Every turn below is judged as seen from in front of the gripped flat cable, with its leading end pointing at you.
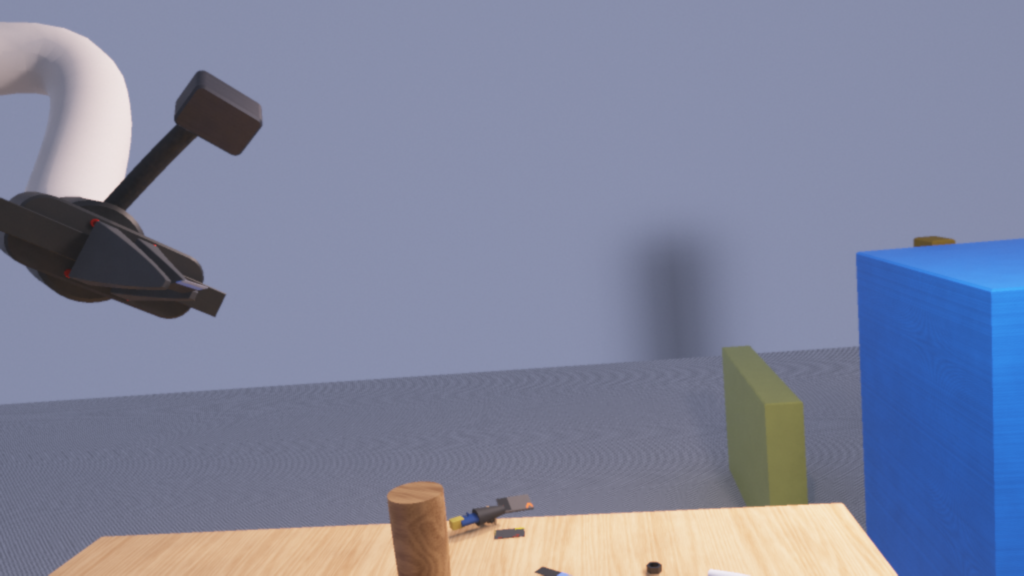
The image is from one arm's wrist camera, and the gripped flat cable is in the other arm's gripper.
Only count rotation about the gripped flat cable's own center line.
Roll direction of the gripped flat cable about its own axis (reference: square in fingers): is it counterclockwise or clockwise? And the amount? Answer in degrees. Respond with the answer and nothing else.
Counterclockwise, 4.9 degrees
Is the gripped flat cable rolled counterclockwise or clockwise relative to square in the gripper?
Counterclockwise
